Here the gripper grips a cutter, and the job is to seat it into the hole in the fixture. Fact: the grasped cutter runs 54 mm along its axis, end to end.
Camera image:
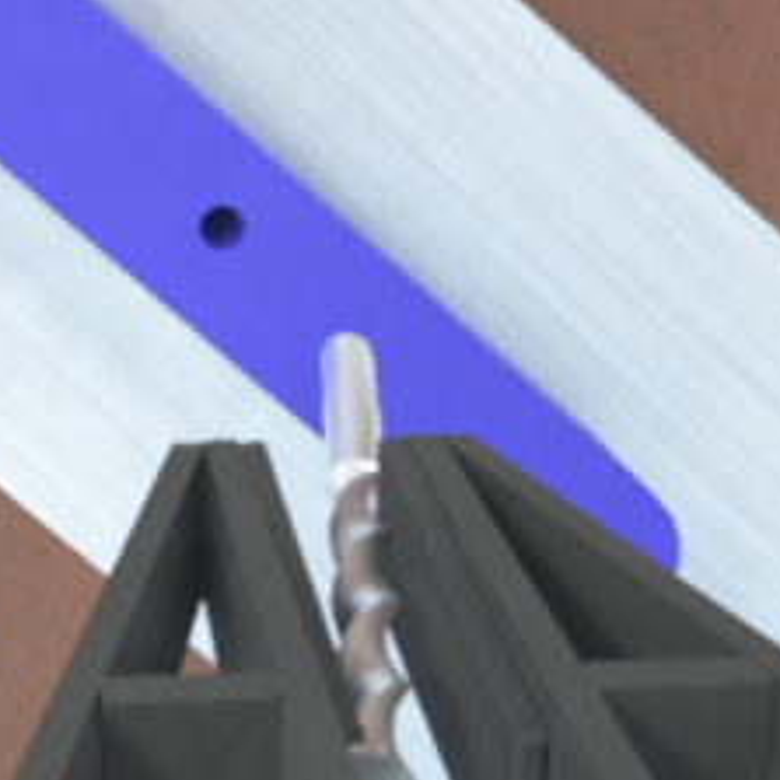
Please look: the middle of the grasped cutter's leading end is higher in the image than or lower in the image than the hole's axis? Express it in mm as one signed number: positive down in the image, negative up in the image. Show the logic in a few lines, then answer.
Leading end at x=346, y=355, hole at x=222, y=228
Gap along the axis ≈ 46.4 mm
Pushed straight in, it lands at x=241, y=201
Its miss has a component of 27.0 px up in the image
Scale that way ≈ 10.72 px/mm
Offset = 27.0 / 10.72 = 2.5 mm
Final answer: -2.5
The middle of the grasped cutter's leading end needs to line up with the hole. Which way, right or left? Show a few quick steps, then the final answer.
Leading end at x=346, y=355, hole at x=222, y=228
Gap along the axis ≈ 46.4 mm
Pushed straight in, it lands at x=241, y=201
Its miss has a component of 18.8 px right
Scale that way ≈ 10.96 px/mm
Offset = 18.8 / 10.96 = 1.7 mm
Final answer: left
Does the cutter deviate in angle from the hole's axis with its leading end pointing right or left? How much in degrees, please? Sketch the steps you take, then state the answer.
Leading end at x=346, y=355
50 mm back along its center line: x=375, y=719
If it were straight, that would be at x=598, y=725
The difference has a component of 217.5 px left
At about 24.27 px/mm, that's 217.5 / 24.27 = 9.0 mm
Its rear end leans asin(9.0 / 50) = 10° that way, so its leading end points right
Final answer: right, 10°
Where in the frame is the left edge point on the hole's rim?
x=198, y=228
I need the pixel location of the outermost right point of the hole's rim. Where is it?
x=245, y=228
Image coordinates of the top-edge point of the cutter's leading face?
x=347, y=332
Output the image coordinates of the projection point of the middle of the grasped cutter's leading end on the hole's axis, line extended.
x=320, y=391
